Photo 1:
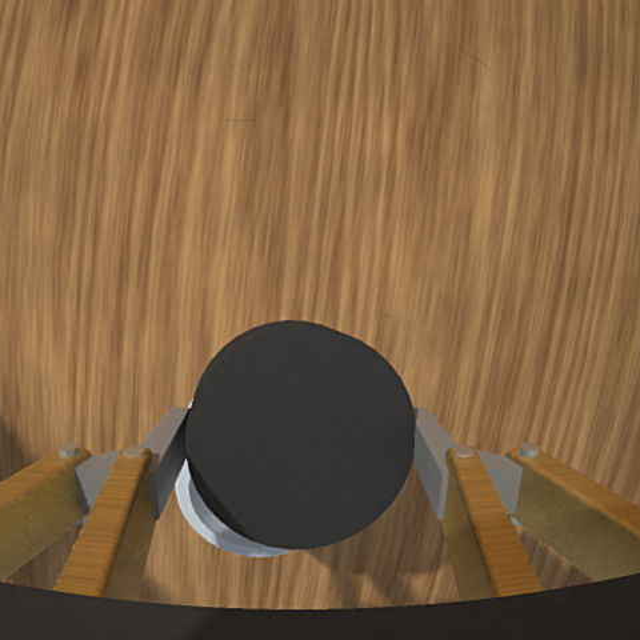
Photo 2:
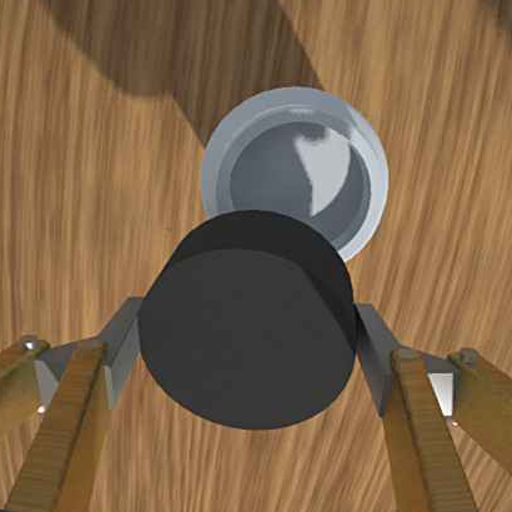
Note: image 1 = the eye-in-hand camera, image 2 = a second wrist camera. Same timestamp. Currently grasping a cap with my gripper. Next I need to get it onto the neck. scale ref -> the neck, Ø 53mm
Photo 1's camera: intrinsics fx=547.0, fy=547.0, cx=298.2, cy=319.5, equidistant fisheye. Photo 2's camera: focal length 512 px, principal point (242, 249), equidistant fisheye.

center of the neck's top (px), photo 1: (254, 493)
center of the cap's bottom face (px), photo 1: (291, 419)
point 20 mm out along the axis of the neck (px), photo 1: (249, 526)
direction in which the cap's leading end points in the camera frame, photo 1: [-0.13, -0.06, 0.99]
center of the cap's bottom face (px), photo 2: (257, 299)
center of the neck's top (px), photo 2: (300, 194)
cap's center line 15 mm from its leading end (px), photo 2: (249, 327)
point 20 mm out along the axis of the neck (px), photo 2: (306, 208)
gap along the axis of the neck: 9.9 mm
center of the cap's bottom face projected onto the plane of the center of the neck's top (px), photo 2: (257, 287)
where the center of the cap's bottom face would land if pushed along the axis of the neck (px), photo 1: (291, 407)
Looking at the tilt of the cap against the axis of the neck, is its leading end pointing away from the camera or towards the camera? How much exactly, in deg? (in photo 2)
6.3° towards
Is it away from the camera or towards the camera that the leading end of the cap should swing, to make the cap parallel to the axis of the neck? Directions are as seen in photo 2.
away
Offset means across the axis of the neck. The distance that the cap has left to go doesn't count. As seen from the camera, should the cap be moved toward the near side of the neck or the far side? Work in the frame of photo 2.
near
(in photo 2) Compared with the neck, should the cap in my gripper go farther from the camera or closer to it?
It should go closer to the camera.
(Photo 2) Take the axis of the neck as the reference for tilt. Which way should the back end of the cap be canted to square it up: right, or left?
It should be canted right.
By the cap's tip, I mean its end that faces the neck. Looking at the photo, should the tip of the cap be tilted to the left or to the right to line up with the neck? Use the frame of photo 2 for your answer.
To the left.
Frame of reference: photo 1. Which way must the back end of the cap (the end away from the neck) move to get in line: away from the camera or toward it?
Away from the camera
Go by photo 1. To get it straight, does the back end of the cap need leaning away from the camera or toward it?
Away from the camera
